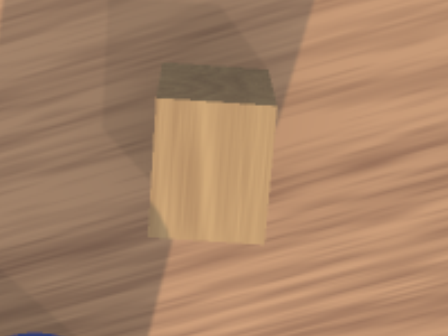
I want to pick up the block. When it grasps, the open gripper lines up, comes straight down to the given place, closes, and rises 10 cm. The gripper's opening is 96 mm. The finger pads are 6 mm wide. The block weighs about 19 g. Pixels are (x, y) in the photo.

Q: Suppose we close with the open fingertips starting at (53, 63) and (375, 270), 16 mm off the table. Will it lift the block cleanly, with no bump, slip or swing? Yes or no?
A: Yes
